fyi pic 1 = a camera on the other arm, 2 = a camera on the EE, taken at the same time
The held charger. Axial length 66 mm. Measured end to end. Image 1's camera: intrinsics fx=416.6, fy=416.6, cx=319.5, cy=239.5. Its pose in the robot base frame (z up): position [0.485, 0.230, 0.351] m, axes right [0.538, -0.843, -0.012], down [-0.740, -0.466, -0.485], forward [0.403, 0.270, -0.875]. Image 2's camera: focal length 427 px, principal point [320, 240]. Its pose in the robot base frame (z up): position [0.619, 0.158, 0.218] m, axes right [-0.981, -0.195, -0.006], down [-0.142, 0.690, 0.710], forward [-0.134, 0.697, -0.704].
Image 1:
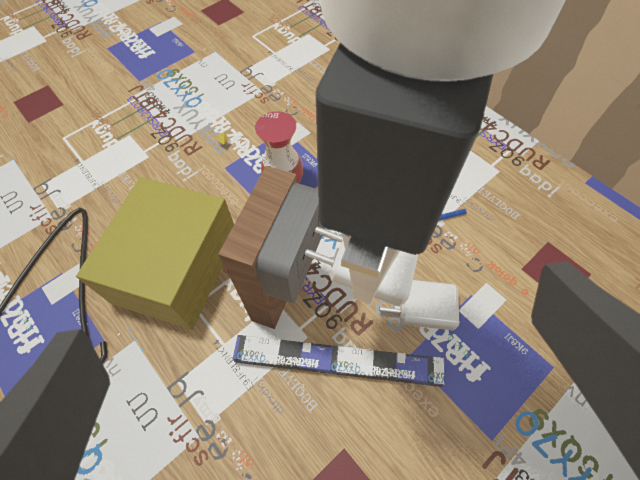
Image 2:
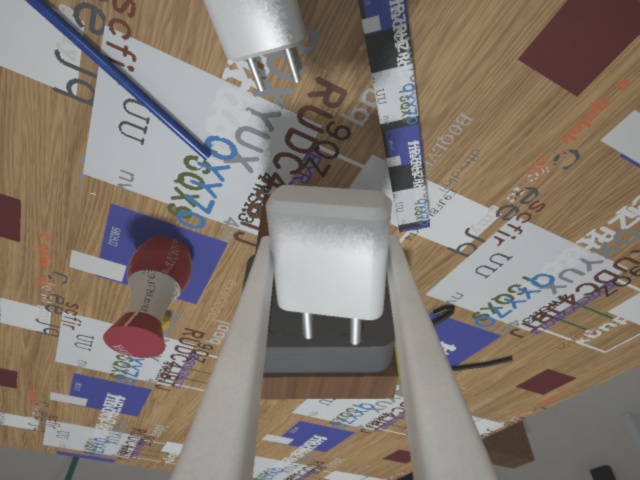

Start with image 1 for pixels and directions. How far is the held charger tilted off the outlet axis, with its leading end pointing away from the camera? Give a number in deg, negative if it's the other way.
-8
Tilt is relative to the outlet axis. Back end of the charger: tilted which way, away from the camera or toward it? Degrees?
Away from the camera, 8°
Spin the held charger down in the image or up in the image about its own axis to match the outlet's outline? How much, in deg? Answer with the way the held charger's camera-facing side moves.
10° down
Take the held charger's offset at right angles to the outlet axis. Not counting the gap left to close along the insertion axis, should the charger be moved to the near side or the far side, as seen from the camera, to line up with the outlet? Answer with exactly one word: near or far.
far
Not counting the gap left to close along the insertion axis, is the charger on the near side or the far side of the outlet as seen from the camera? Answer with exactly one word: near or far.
near
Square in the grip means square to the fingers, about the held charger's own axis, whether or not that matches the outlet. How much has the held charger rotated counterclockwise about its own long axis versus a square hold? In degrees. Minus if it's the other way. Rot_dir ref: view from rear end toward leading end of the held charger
-10
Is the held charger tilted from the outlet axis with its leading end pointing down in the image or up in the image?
Up
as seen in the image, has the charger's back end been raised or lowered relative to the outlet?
it's been lowered.
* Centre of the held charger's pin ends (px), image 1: [310, 240]
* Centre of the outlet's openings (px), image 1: [308, 245]
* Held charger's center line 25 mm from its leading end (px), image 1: [348, 254]
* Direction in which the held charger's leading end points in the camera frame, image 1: [-0.93, -0.36, 0.03]
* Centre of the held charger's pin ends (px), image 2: [331, 338]
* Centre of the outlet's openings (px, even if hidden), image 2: [316, 303]
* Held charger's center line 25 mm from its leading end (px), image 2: [330, 293]
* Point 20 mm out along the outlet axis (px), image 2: [314, 274]
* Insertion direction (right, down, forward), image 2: [0.03, 0.70, 0.71]
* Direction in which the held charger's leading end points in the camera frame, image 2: [0.03, 0.80, 0.59]
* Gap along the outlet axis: 4 mm
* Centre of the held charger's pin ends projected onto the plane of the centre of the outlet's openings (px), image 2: [331, 344]
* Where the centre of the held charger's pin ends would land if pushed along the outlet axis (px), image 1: [303, 238]
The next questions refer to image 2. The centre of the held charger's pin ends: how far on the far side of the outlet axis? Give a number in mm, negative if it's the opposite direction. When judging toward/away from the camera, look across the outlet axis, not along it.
-21
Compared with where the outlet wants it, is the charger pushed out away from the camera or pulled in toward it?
Pulled in
